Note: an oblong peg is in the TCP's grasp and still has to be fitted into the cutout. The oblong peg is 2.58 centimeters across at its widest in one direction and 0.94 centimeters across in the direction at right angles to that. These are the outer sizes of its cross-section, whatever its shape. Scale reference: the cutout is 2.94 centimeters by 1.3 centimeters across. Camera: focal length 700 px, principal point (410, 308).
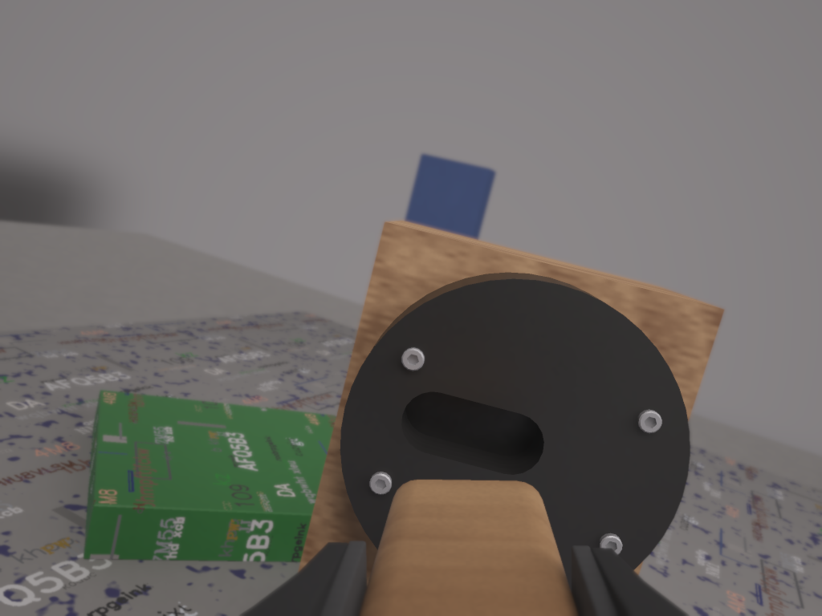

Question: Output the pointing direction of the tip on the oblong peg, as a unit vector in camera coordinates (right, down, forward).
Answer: [0.08, -0.08, 0.99]
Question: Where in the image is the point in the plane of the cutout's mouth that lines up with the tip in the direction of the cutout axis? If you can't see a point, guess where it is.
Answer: (465, 459)
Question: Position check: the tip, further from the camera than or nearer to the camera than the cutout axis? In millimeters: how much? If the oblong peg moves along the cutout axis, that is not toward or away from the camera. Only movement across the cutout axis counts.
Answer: 5.4 mm further
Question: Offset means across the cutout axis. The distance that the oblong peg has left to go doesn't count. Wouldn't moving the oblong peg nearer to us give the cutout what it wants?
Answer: Yes
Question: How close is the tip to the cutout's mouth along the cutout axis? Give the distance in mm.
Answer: 23.8 mm
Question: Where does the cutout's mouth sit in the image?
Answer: (472, 433)
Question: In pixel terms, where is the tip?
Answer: (467, 507)
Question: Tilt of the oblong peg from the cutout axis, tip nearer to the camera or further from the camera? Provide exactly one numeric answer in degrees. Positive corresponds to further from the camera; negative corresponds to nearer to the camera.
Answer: 3
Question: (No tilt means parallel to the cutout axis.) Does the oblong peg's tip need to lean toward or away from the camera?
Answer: It needs to lean toward the camera.
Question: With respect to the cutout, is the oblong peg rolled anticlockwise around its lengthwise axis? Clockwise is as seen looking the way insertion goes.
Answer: Yes
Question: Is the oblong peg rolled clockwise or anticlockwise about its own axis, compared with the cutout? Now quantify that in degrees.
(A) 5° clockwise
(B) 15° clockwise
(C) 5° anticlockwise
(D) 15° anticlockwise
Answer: D
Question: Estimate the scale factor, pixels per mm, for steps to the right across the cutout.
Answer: 4.9
